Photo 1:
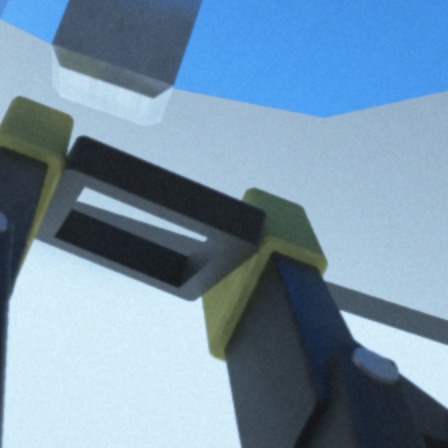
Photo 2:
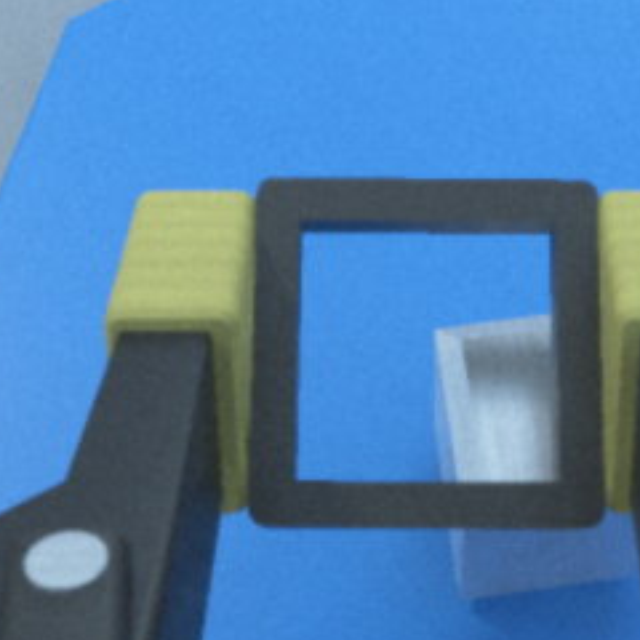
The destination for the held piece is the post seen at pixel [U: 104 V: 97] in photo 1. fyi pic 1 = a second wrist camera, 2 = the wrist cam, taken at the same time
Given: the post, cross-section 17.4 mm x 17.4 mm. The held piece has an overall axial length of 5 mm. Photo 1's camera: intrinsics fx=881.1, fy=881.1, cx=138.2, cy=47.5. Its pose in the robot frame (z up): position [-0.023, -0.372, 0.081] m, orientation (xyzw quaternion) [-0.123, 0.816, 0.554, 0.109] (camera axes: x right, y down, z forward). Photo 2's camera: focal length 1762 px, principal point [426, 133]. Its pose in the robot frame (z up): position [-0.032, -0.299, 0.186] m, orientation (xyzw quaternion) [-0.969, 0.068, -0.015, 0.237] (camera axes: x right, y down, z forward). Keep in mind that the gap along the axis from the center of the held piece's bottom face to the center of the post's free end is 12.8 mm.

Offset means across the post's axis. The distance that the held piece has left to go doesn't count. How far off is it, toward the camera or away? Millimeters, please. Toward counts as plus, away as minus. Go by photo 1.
-0.6 mm
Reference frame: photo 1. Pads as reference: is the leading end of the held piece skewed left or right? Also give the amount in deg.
2° right
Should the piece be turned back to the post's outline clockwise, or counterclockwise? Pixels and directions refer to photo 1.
counterclockwise
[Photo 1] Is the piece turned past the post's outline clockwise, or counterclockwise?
clockwise
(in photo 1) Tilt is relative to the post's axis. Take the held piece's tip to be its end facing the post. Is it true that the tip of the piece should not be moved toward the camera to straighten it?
No
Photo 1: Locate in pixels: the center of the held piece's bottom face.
[146, 208]
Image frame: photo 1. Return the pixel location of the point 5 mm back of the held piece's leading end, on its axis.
[135, 240]
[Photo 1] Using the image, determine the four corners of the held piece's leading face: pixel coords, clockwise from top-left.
[79, 131], [271, 211], [201, 271], [39, 205]
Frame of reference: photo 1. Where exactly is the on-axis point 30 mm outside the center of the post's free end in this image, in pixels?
[28, 305]
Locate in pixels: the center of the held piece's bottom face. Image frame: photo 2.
[425, 357]
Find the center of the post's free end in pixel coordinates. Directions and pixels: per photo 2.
[551, 402]
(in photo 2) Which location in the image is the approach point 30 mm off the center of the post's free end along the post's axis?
[576, 261]
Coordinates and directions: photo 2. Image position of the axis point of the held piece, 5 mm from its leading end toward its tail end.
[427, 348]
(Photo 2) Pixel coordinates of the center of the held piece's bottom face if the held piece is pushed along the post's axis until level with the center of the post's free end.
[426, 410]
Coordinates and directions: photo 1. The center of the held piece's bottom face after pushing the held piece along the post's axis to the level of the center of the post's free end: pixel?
[174, 123]
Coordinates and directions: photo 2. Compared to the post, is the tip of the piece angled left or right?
Left.
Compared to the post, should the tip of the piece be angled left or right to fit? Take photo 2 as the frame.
Right.
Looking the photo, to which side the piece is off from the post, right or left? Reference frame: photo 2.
Left
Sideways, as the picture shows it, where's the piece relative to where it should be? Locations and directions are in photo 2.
Too far left
